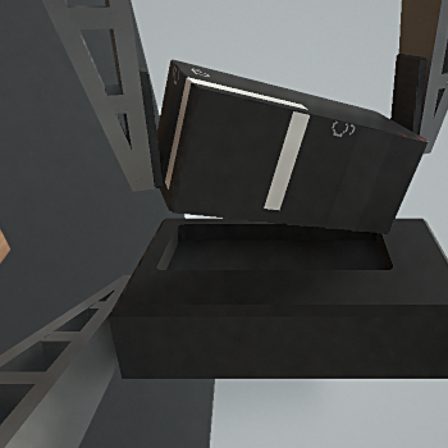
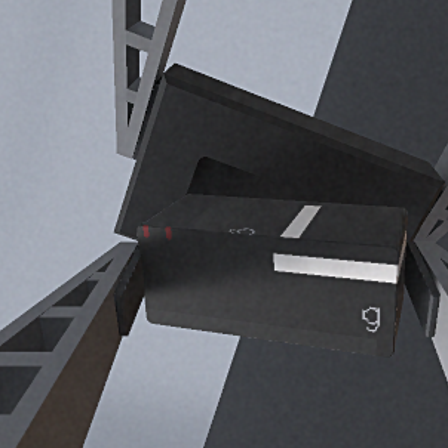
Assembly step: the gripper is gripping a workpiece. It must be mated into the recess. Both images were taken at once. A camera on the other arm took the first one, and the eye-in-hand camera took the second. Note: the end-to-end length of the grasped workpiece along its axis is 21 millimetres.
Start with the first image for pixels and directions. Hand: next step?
Swing the workpiece's tail end 17° to the left, pivoting on its leading end. Turn it 24° clockwise, as seen from its tail end. Move the workpiece 2 mm away from the viewer. Then guide it straight in.
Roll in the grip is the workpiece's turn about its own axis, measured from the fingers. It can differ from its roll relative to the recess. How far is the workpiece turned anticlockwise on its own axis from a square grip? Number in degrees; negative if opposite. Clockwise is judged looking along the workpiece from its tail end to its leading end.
1
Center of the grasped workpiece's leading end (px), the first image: (274, 201)
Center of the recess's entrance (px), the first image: (276, 245)
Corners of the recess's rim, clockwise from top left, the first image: (177, 224), (378, 224), (394, 270), (154, 270)
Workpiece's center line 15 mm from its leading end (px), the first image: (296, 130)
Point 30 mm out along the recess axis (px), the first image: (273, 104)
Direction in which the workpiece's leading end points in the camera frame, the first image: [-0.30, 0.86, 0.41]
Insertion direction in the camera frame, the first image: [0.00, 0.88, 0.47]
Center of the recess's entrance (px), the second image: (284, 232)
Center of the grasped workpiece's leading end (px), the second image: (290, 246)
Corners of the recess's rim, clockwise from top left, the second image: (200, 154), (399, 228), (359, 302), (171, 236)
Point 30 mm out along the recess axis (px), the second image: (287, 304)
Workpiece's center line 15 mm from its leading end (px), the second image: (269, 276)
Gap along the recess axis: 11 mm
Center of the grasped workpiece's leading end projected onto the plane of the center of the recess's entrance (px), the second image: (289, 224)
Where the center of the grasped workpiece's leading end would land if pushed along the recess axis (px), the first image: (275, 250)
